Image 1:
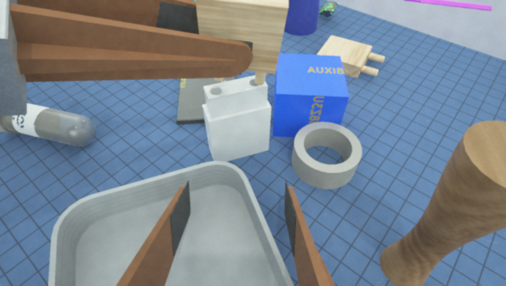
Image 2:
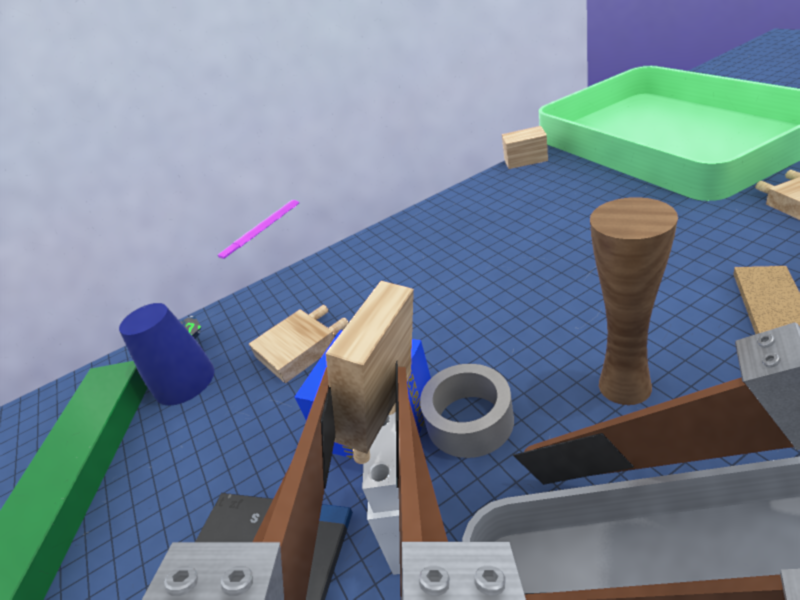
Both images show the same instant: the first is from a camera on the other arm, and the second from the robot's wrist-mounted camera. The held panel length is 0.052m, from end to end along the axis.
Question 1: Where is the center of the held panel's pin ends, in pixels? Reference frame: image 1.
(239, 79)
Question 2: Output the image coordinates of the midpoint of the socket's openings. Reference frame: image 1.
(235, 86)
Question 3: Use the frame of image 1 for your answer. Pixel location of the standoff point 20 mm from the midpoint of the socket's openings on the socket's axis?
(234, 54)
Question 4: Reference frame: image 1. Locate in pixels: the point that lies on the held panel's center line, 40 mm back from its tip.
(242, 18)
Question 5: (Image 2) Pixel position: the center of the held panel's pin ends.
(376, 432)
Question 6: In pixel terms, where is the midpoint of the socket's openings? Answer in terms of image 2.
(380, 443)
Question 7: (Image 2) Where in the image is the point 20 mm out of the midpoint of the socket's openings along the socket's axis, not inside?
(365, 405)
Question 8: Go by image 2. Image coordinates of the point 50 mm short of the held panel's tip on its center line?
(372, 323)
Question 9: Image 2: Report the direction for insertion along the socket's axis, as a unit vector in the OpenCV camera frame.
[0.22, 0.78, 0.58]
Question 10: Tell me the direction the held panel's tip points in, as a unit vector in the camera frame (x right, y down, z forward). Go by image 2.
[0.00, 0.80, 0.60]
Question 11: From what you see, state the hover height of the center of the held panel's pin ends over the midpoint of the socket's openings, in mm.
3.1 mm
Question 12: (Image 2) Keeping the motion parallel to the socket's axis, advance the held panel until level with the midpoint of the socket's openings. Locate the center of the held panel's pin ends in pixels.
(378, 438)
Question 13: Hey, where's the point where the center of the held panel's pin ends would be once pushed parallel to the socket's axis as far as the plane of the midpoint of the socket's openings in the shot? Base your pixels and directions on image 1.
(239, 84)
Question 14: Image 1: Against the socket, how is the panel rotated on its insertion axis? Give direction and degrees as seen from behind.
Clockwise 23°
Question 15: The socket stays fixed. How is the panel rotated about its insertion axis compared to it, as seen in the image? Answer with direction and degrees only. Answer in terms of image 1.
clockwise 23 degrees
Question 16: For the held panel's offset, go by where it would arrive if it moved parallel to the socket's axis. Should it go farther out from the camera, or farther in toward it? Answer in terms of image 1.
Farther in toward the camera, 1.4 mm.
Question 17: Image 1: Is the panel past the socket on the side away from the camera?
Yes
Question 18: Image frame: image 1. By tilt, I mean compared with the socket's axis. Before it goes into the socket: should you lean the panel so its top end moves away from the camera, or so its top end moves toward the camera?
away
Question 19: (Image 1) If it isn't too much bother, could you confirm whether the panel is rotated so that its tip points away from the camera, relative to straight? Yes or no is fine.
Yes
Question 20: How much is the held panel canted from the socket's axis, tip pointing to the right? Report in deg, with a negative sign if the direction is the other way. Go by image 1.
-3
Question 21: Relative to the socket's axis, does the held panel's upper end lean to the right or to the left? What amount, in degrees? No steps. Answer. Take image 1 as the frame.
right, 3°
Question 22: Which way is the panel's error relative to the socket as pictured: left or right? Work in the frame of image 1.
Right
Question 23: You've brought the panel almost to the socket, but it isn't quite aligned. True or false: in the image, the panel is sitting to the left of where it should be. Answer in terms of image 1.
False
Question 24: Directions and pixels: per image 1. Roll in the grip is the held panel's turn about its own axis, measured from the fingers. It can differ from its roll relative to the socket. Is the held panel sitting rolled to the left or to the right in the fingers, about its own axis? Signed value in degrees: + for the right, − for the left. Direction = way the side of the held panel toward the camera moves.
-23
